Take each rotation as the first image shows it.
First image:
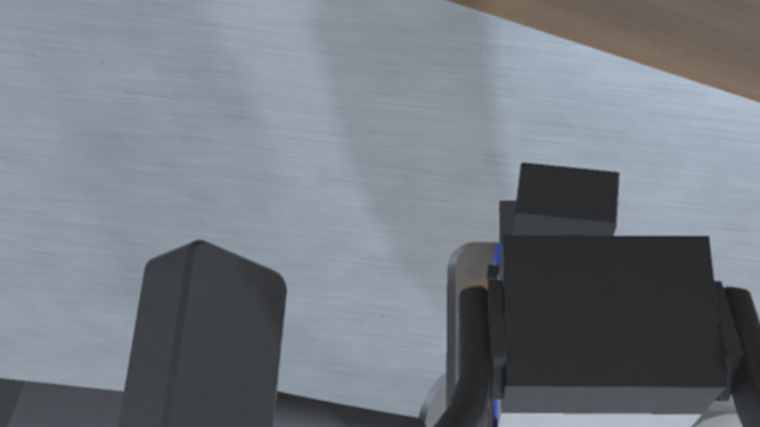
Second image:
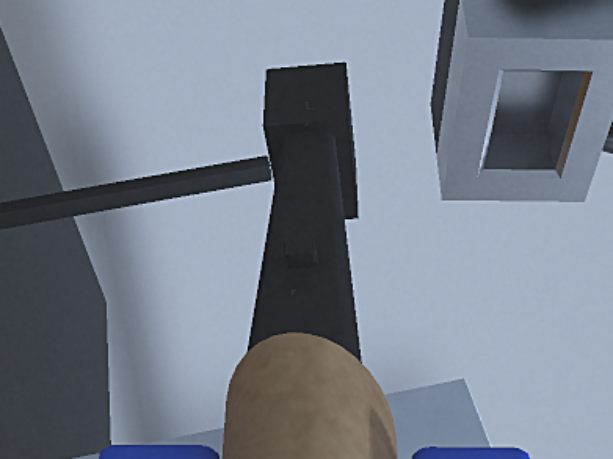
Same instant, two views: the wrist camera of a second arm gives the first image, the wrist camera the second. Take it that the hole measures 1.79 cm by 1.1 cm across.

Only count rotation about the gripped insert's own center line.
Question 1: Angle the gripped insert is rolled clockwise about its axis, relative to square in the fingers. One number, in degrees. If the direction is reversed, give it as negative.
7
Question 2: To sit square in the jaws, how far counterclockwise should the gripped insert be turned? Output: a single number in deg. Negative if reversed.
7
